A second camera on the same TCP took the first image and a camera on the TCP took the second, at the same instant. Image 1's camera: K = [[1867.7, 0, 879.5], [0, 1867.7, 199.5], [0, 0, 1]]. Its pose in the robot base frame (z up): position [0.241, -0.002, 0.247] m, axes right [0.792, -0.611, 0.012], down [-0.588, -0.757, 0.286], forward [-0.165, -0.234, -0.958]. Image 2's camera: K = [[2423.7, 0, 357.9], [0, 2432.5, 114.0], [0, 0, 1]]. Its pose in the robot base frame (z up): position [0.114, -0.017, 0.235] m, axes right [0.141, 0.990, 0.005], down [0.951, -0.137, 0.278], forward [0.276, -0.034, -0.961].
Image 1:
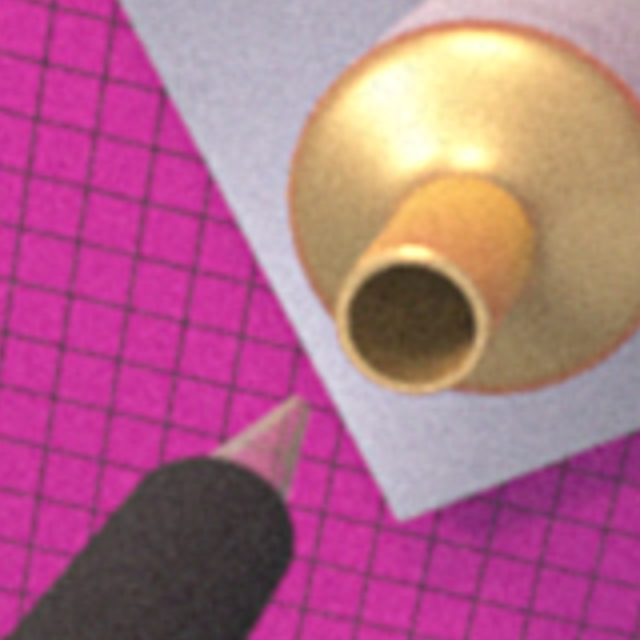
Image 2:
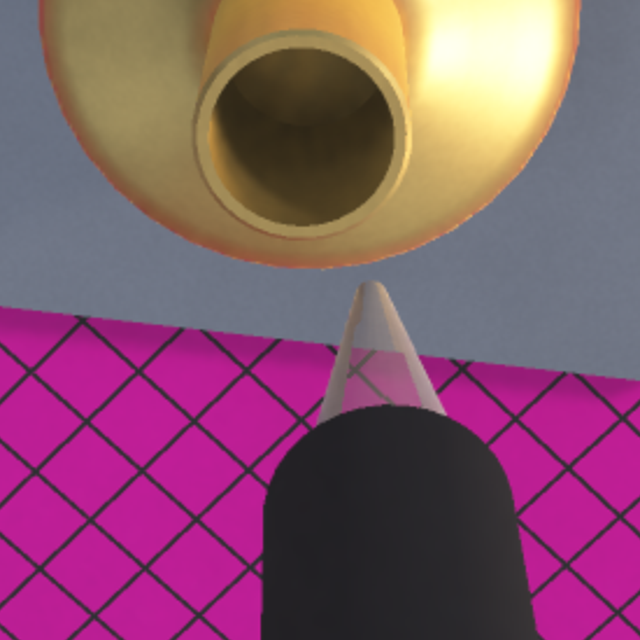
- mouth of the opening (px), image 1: x=411, y=324
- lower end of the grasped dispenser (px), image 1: x=298, y=408
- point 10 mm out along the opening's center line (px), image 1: x=388, y=360
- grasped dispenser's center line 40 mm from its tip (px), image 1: x=149, y=618
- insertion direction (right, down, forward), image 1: [-0.01, -0.29, 0.96]
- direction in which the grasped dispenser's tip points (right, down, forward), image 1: [-0.06, -0.23, 0.97]
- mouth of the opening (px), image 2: x=301, y=137
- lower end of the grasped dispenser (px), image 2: x=371, y=294
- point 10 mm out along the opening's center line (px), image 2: x=299, y=179
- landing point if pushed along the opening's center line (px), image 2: x=366, y=141
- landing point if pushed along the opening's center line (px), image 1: x=388, y=285
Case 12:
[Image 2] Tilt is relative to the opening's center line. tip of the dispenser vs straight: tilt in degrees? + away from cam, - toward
-4°
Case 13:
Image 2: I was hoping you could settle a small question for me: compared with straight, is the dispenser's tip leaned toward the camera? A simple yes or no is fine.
Yes
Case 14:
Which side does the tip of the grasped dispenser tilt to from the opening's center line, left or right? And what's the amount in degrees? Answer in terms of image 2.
left, 1 degree
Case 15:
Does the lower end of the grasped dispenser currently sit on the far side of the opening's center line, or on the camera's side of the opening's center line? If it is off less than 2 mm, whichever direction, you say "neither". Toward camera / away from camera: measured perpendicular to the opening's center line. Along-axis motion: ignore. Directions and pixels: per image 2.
neither
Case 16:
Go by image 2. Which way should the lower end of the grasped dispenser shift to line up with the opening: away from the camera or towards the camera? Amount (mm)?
towards, 0.2 mm
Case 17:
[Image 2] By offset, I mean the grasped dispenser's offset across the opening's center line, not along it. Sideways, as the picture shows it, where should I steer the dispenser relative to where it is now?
Further left
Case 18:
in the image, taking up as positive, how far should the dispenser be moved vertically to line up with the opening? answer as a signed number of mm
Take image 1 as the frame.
-4.2 mm
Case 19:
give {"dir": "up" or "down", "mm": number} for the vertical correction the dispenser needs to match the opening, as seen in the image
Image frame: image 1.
{"dir": "down", "mm": 4.2}
